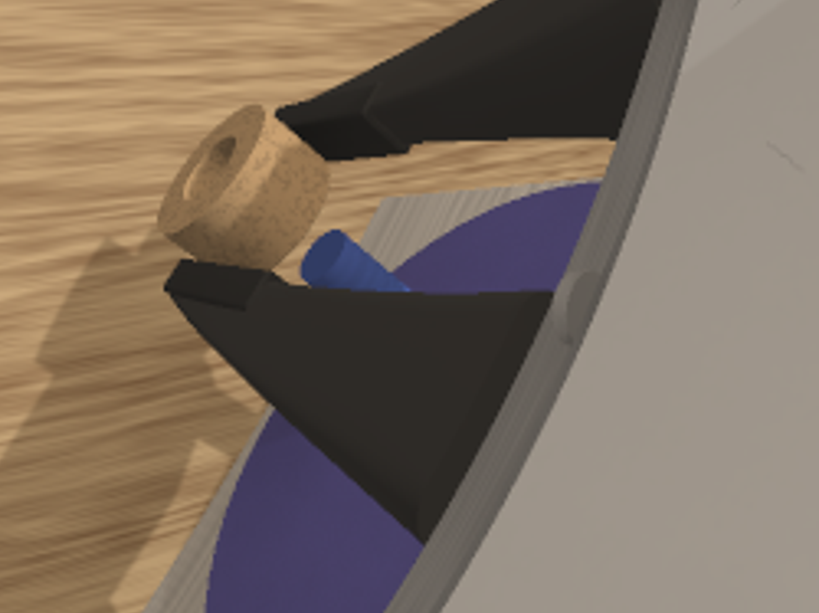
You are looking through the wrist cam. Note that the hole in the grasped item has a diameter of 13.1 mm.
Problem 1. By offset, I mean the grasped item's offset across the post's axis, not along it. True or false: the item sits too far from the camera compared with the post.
True
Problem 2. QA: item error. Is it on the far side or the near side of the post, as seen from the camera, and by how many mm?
Far side, 5.5 mm
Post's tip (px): (321, 255)
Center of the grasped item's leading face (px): (274, 219)
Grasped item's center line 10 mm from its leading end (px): (231, 185)
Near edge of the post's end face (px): (333, 264)
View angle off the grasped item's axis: 66°
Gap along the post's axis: 8.5 mm
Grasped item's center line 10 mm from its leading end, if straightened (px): (231, 185)
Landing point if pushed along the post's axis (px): (308, 247)
